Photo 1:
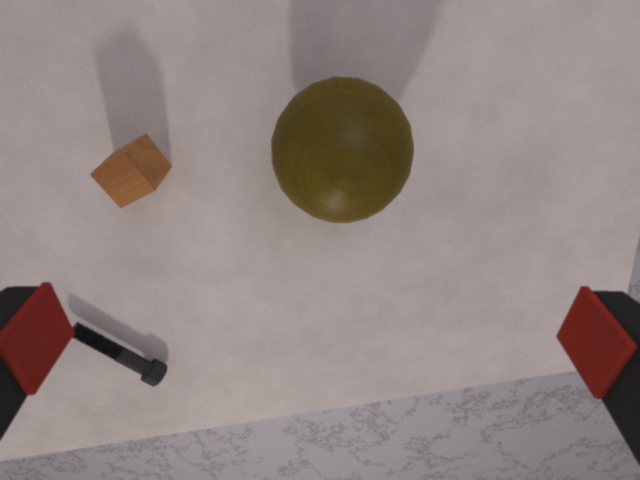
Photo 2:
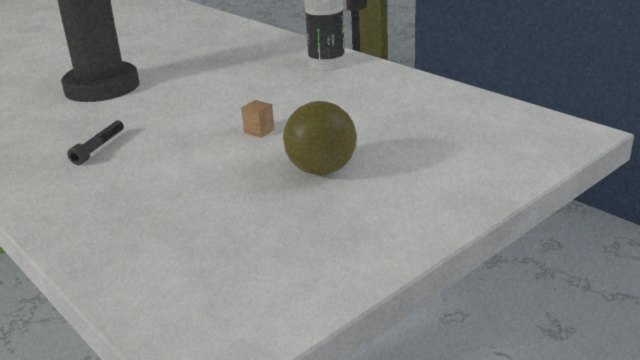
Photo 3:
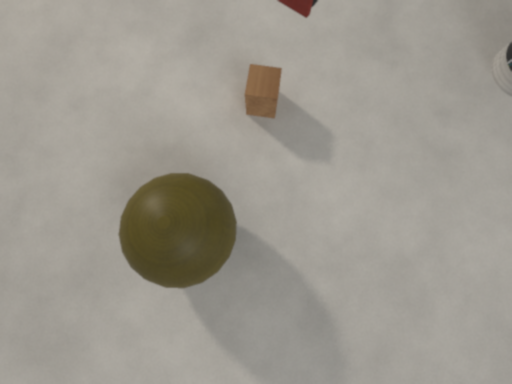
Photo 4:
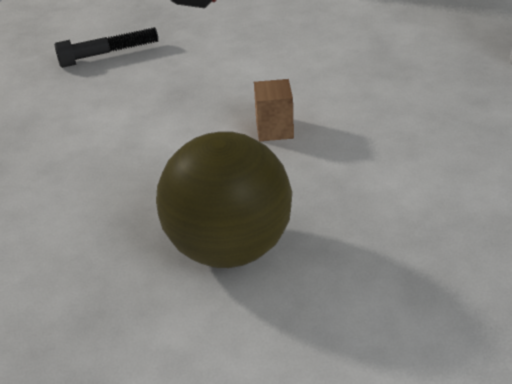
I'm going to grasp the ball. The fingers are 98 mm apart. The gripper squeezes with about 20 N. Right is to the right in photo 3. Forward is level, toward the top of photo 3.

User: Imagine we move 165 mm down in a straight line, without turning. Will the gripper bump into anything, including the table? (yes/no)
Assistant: yes
